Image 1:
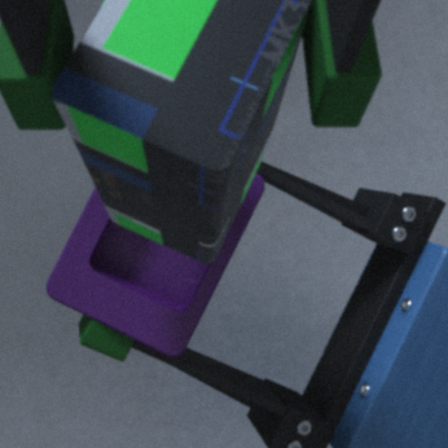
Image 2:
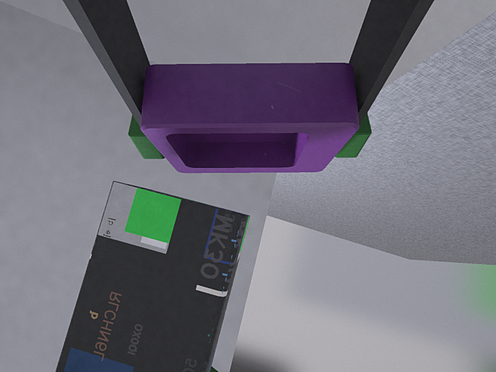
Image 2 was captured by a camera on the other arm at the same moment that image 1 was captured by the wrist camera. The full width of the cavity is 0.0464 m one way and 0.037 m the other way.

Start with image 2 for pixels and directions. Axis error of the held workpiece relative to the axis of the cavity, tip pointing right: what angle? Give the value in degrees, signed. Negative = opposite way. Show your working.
Tip at (190, 200)
50 mm back along its center line: (151, 340)
If it were straight, that would be at (184, 354)
The difference has a component of 36.9 px left
At about 3.08 px/mm, that's 36.9 / 3.08 = 12.0 mm
Its tail end leans asin(12.0 / 50) = 14° that way, so its tip points right
Final answer: +14

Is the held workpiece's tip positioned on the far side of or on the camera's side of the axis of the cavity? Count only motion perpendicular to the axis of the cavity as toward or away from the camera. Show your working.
Tip at (190, 200), cavity at (239, 153)
Gap along the axis ≈ 17.7 mm
Pushed straight in, it lands at (192, 153)
Its miss has a component of 2.0 px away from the camera
Scale that way ≈ 0.9 px/mm
Offset = 2.0 / 0.9 = 2.2 mm
Final answer: far side

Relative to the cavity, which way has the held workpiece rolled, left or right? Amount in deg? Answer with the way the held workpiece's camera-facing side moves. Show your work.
Across its tip, its midline runs from (133, 185) to (248, 215)
Matched to the cavity, that would run from (133, 185) to (249, 215)
So it's rolled about 1° left
Final answer: left, 1°

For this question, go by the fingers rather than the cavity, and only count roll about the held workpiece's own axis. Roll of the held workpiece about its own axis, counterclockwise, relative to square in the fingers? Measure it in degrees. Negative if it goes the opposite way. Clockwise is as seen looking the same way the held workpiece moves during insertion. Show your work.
Across its tip, its midline runs from (133, 185) to (248, 215)
Square in the fingers, that would run from (149, 189) to (241, 214)
So it's rolled about 26° clockwise
Final answer: -26

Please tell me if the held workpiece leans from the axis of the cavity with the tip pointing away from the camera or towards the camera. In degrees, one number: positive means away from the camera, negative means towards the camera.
-10

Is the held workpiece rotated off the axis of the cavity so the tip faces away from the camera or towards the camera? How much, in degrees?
towards, 10°

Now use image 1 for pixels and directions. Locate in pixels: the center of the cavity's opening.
(166, 228)

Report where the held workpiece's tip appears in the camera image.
(190, 179)

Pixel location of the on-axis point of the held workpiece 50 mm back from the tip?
(189, 106)

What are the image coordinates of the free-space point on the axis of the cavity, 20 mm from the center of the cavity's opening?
(164, 231)

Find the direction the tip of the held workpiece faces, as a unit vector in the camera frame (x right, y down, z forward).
[-0.02, 0.31, 0.95]

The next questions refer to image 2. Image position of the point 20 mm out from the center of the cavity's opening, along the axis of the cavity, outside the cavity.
(238, 206)

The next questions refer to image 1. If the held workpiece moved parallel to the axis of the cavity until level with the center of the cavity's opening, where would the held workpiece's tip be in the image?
(190, 181)
